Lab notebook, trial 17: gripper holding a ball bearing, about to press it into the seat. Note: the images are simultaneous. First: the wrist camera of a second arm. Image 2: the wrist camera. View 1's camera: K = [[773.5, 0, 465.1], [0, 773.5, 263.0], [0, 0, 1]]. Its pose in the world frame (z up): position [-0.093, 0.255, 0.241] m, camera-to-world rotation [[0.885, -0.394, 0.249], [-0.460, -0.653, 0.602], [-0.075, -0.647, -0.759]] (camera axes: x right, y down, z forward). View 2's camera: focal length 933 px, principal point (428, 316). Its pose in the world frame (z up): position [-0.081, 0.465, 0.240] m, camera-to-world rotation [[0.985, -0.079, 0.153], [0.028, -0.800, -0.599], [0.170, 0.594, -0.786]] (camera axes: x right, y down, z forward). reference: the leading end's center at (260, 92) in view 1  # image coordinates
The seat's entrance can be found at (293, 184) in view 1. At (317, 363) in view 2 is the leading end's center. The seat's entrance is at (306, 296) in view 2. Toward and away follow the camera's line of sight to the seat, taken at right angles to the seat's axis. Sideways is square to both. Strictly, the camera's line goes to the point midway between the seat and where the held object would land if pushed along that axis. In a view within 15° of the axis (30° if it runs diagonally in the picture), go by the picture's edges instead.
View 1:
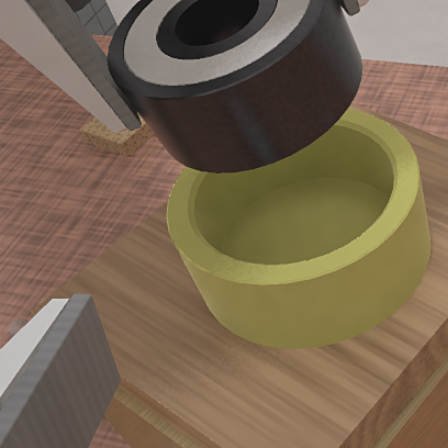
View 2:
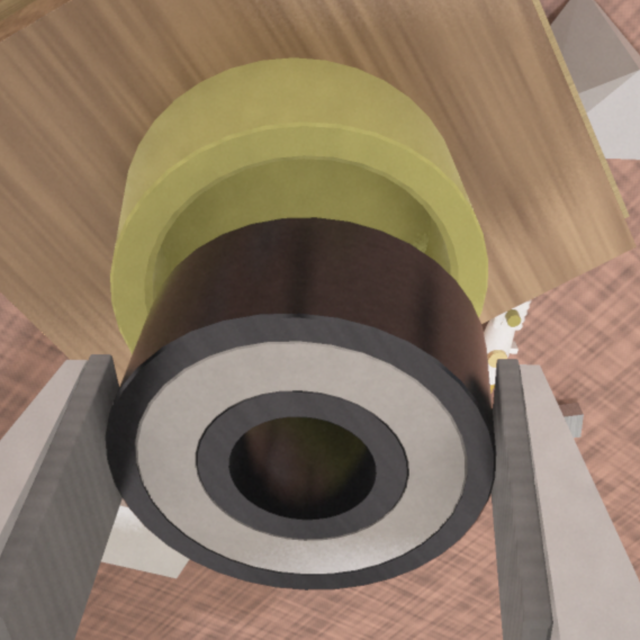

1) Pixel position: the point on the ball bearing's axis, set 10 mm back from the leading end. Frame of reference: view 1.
(237, 53)
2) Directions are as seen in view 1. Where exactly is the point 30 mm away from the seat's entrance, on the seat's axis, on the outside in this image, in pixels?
(254, 68)
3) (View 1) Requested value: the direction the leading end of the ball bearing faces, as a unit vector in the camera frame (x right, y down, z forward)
[0.22, 0.58, 0.79]
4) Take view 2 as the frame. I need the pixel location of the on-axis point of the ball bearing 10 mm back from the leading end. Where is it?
(310, 418)
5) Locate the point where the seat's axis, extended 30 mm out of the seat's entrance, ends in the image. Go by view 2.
(322, 438)
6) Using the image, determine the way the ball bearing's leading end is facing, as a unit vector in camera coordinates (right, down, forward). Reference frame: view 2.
[-0.01, -0.60, 0.80]
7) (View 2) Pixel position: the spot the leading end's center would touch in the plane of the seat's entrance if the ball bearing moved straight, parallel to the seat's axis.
(306, 269)
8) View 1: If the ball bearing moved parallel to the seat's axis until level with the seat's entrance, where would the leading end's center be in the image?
(287, 171)
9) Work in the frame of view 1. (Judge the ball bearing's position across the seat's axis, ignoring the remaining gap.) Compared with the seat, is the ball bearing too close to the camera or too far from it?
Too far
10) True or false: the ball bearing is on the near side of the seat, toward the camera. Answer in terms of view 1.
False
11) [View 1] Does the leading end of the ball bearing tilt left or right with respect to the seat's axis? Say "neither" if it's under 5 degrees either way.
Right
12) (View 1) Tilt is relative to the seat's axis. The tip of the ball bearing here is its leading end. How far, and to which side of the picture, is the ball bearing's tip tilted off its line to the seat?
9° to the right
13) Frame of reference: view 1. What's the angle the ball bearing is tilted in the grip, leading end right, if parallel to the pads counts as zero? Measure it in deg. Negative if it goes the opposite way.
0
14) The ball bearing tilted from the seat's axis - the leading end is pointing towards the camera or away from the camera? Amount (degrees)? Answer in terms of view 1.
Away, 1 degree
